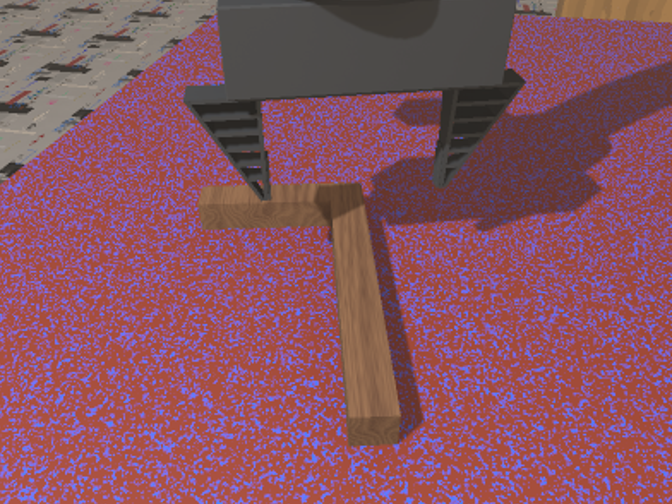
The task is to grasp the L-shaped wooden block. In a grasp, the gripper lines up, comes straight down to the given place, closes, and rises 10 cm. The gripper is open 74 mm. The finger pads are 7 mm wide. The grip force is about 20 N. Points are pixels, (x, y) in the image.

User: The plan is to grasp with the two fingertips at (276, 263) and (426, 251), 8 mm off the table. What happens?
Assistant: It's held firmly, and lifts cleanly.
